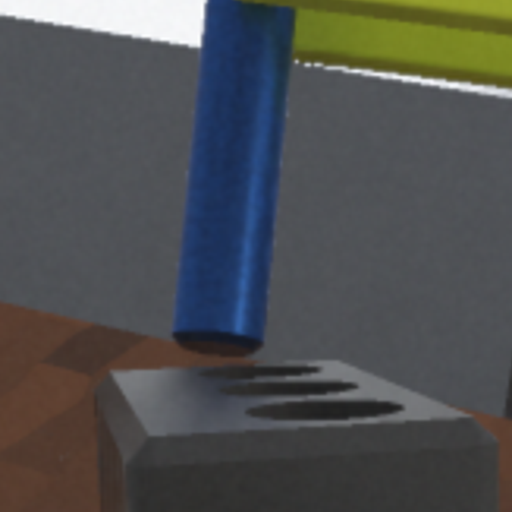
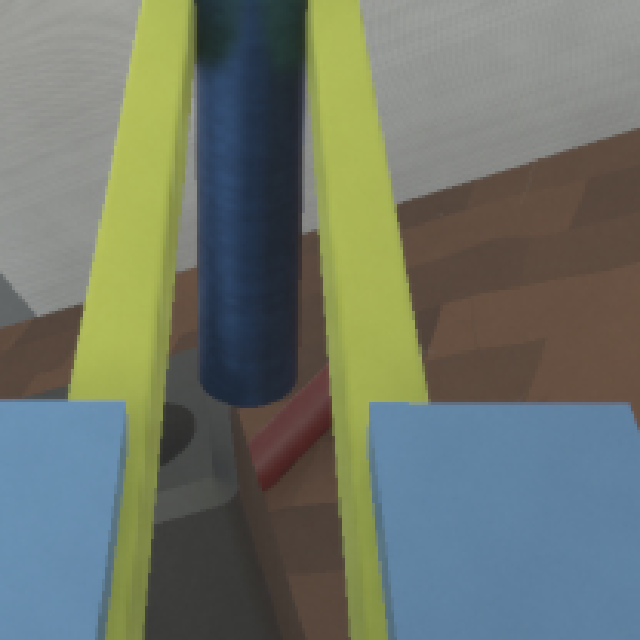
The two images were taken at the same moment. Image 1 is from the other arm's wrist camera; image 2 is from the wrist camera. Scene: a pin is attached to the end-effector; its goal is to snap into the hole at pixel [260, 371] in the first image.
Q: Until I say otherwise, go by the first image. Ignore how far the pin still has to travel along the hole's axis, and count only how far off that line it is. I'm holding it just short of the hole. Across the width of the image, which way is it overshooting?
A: To the left.
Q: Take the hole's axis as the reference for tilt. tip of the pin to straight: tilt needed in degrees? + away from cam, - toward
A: +16°
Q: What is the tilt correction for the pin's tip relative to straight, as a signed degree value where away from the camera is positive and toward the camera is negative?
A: +16°
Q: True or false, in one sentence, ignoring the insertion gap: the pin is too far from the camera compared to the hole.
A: True, it is too far from the camera.
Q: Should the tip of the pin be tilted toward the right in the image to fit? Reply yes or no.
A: yes
